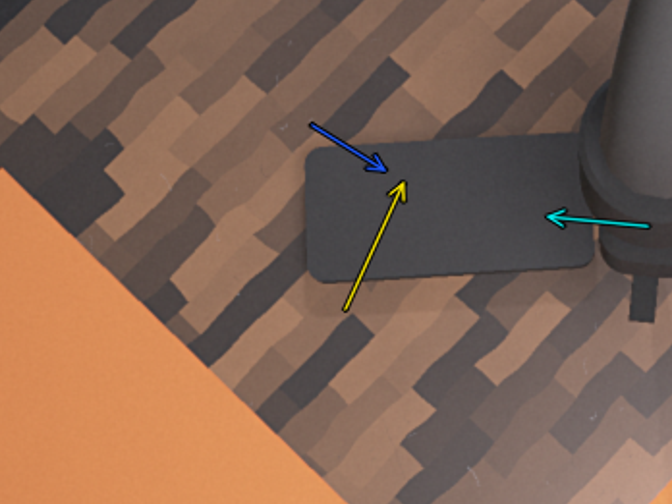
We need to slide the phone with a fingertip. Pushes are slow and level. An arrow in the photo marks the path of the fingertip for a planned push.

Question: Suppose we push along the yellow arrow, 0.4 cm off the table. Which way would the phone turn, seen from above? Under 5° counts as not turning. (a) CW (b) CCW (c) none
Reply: a
